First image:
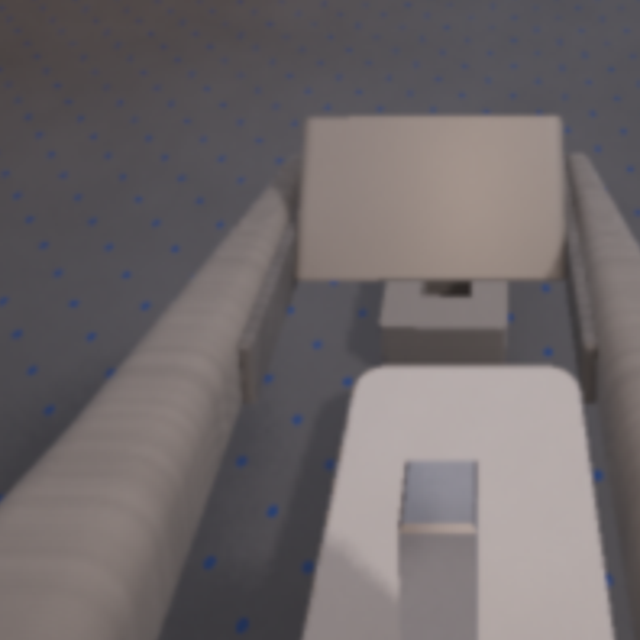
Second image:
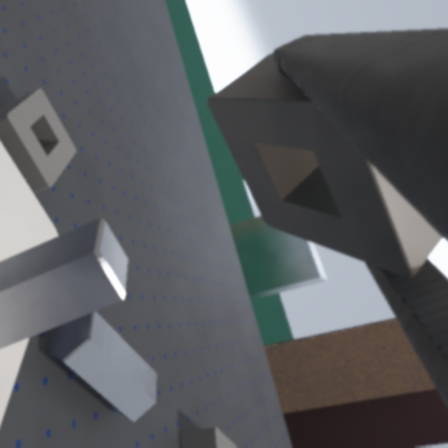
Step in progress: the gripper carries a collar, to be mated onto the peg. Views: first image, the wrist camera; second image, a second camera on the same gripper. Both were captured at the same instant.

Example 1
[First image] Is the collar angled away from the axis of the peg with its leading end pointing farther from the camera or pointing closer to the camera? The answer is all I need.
Closer

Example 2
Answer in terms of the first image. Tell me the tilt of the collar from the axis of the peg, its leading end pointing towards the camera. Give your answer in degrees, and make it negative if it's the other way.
33

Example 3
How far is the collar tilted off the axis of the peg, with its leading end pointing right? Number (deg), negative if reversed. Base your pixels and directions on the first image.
-2

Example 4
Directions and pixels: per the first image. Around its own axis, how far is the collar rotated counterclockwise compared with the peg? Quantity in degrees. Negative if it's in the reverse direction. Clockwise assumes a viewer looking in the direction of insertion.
0

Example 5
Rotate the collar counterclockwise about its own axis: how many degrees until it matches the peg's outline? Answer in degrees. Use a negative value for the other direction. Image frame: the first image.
0
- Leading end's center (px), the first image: (437, 269)
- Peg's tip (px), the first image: (439, 490)
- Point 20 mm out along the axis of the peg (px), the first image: (437, 383)
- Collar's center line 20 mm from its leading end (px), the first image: (439, 129)
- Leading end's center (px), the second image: (295, 178)
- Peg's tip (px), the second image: (114, 255)
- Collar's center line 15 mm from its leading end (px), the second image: (341, 136)
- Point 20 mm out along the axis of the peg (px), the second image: (204, 218)
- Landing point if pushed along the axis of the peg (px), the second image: (115, 253)
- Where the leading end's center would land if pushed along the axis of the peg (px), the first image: (440, 486)
